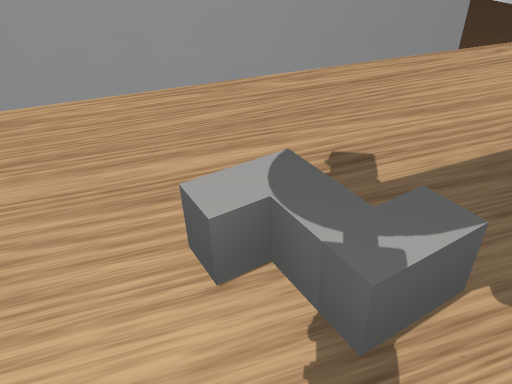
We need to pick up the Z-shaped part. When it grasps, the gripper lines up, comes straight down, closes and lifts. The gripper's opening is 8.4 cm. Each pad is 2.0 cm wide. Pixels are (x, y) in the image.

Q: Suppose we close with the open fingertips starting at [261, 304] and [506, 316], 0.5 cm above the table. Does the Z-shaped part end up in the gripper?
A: No.
